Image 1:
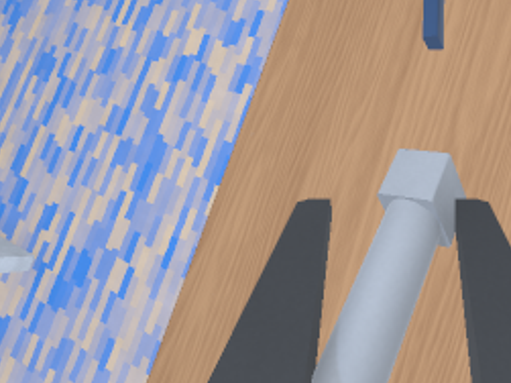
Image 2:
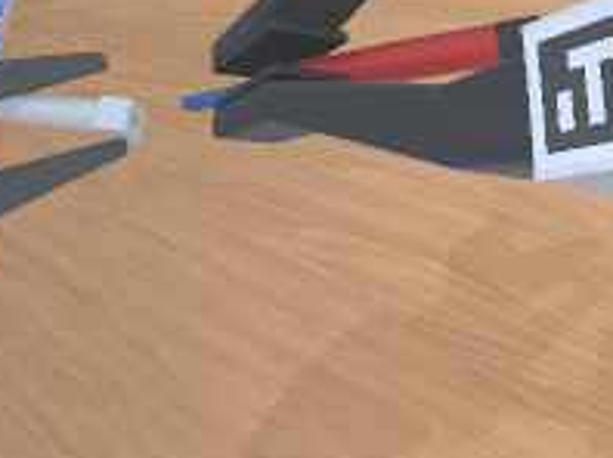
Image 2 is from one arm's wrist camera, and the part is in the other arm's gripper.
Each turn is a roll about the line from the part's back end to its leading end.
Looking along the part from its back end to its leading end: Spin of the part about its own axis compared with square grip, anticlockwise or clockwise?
anticlockwise
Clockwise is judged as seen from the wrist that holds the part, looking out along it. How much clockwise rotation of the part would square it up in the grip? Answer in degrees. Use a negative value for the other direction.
19
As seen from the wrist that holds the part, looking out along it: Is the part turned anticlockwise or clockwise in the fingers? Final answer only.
anticlockwise
